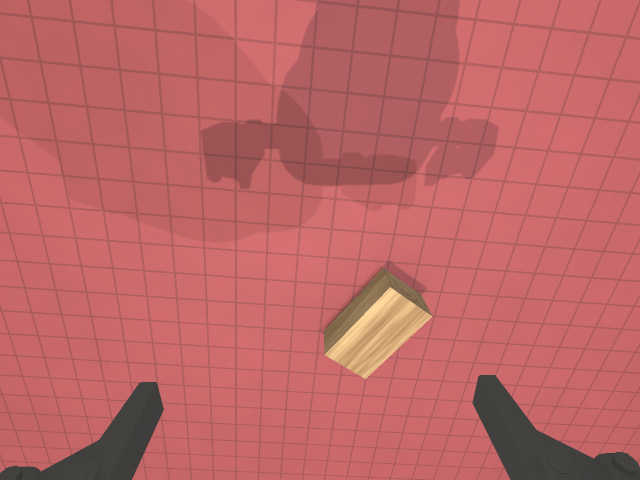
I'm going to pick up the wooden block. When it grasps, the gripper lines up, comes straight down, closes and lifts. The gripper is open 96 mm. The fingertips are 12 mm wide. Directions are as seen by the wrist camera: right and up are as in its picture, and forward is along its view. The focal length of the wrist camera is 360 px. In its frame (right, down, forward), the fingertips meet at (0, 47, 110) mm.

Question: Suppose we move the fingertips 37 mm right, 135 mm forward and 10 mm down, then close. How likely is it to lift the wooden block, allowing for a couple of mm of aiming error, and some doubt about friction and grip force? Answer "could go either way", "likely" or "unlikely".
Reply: likely
